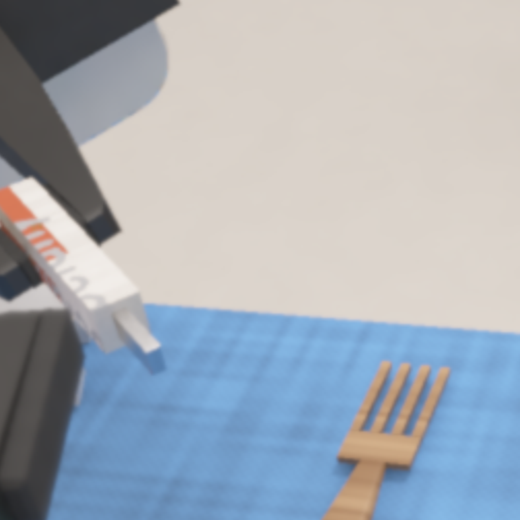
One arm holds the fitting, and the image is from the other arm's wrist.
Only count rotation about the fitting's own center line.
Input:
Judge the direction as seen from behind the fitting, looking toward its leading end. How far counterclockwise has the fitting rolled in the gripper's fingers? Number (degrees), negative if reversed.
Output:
12
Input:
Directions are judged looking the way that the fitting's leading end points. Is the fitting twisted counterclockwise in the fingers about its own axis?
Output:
Yes
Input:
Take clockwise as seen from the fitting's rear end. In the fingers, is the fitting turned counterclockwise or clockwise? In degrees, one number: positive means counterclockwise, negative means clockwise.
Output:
12
